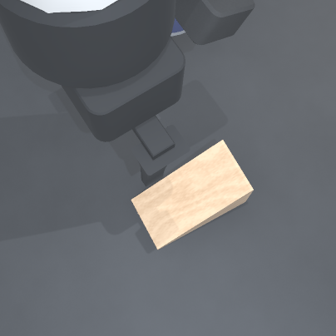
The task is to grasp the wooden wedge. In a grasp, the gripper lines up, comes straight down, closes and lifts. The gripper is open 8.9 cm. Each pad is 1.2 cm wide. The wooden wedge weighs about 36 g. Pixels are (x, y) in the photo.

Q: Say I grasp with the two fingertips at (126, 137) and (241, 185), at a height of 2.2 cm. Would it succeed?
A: No.
